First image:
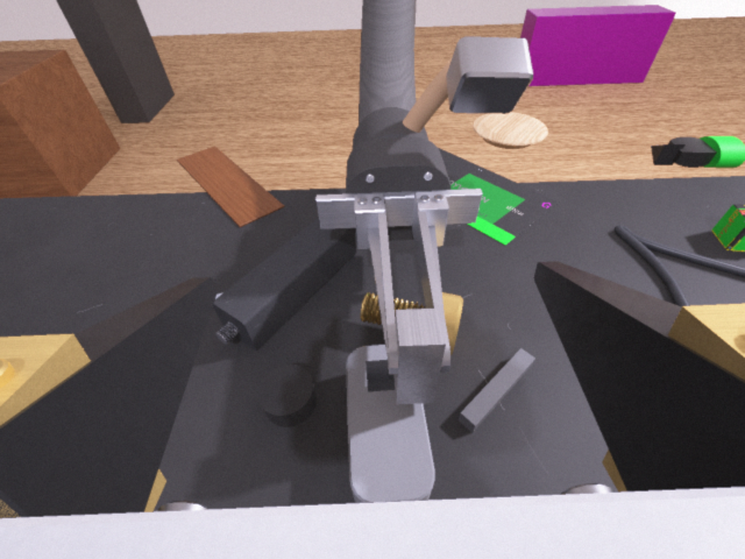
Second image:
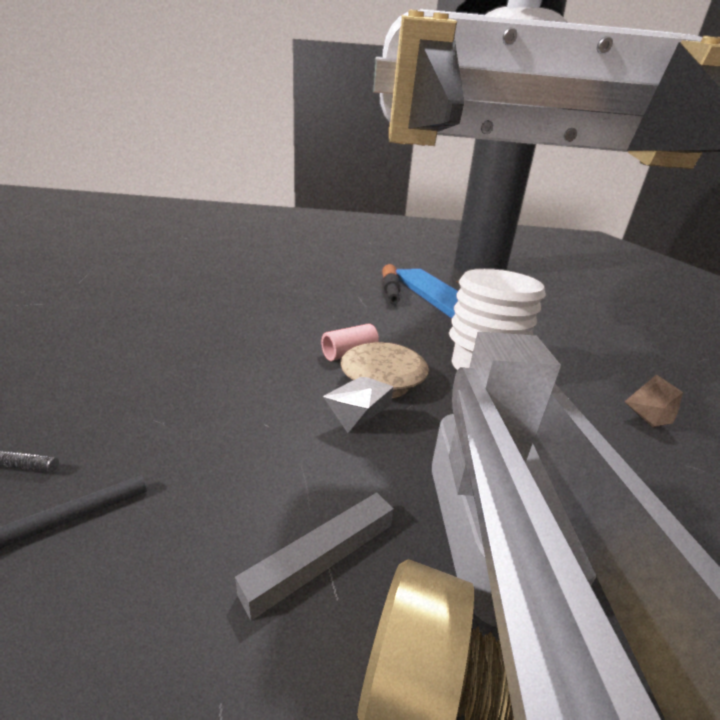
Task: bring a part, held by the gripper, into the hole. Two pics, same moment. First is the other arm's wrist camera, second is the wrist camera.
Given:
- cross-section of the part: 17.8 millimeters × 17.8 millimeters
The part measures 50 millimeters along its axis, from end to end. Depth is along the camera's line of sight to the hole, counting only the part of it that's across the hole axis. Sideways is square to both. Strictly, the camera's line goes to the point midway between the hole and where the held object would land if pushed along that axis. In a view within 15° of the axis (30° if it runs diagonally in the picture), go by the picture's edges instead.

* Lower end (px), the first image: (412, 386)
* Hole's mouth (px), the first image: (383, 374)
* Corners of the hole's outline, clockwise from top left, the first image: (365, 361), (398, 358), (402, 389), (367, 392)
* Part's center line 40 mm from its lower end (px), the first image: (418, 340)
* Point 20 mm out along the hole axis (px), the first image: (383, 354)
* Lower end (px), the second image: (478, 476)
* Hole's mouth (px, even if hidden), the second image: (524, 520)
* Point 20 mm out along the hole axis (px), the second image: (542, 475)
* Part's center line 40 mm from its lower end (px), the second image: (507, 376)
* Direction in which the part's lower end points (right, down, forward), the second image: [-0.06, 0.87, 0.49]
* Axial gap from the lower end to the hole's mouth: 7 mm
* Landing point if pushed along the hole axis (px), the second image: (474, 491)
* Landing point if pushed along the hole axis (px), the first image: (412, 393)

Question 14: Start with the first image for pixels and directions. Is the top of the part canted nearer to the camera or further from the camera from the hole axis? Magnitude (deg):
Further, 1 degree

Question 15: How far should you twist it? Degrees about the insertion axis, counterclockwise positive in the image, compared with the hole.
+3

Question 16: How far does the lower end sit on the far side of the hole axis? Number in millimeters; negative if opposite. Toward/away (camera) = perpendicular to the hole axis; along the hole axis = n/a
-9

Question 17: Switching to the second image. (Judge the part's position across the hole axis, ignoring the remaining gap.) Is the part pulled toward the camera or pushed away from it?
pushed

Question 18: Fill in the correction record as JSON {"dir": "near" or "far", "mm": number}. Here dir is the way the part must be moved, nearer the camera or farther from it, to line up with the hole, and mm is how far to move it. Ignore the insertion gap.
{"dir": "near", "mm": 3}
